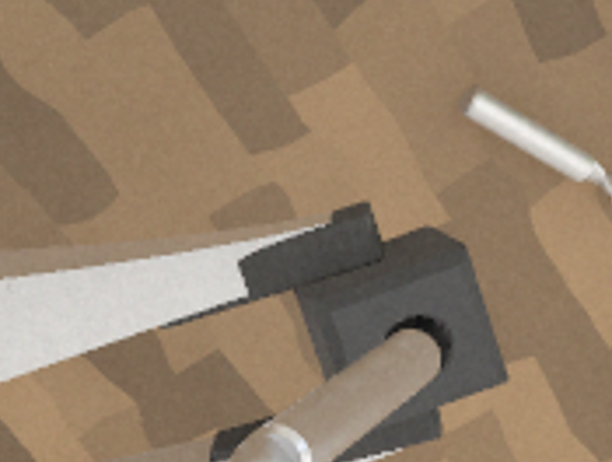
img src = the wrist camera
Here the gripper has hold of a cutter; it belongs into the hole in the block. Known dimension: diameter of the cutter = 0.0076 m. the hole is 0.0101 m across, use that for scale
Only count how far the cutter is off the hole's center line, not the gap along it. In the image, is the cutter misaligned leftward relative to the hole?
Yes
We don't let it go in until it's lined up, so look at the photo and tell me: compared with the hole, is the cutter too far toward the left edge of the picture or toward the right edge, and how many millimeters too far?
Toward the left edge, 7.8 mm
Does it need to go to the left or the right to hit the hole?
right
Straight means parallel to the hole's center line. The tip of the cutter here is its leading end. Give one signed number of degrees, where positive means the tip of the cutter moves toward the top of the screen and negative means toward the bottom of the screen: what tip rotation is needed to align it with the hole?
-5.0
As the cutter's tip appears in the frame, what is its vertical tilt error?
Tip tilted up
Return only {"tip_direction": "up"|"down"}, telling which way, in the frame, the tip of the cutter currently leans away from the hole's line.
{"tip_direction": "up"}
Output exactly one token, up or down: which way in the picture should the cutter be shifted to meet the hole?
down
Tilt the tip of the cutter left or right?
Left
